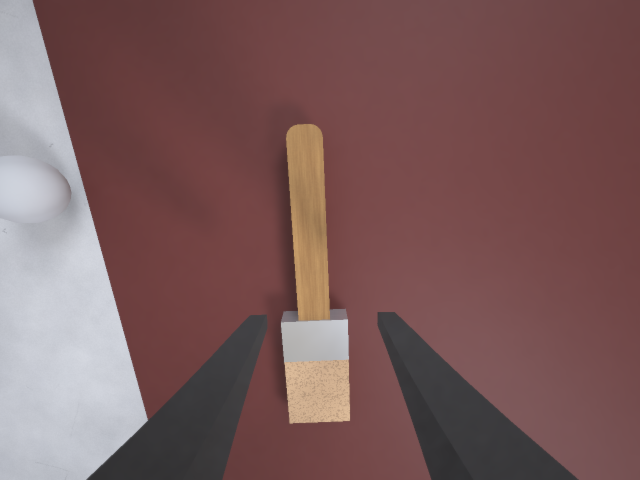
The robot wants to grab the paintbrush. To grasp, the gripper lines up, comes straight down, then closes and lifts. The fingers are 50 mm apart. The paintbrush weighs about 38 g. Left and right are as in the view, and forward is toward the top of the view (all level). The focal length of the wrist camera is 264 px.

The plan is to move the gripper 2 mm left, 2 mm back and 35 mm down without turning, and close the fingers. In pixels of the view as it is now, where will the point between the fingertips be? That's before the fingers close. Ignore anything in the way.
[317, 292]

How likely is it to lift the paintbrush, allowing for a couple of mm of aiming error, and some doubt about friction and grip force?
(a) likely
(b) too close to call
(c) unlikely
a
